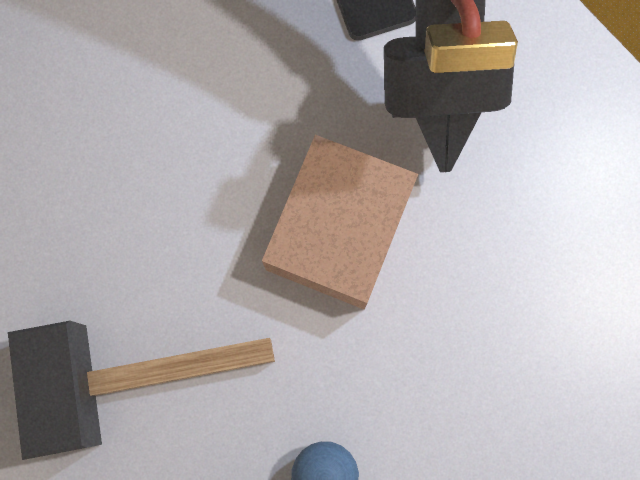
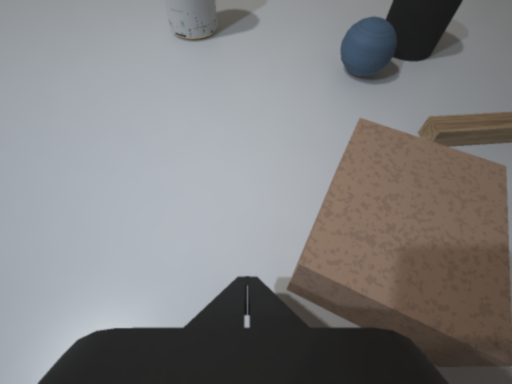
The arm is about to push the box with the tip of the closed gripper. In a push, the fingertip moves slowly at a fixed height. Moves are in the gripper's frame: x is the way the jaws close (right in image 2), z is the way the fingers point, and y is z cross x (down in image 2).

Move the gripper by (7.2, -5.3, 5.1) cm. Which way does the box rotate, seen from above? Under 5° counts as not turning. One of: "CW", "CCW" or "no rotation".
CW

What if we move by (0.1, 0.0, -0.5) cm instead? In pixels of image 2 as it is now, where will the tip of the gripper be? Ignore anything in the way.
(248, 285)

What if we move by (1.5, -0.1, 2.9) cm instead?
(270, 258)
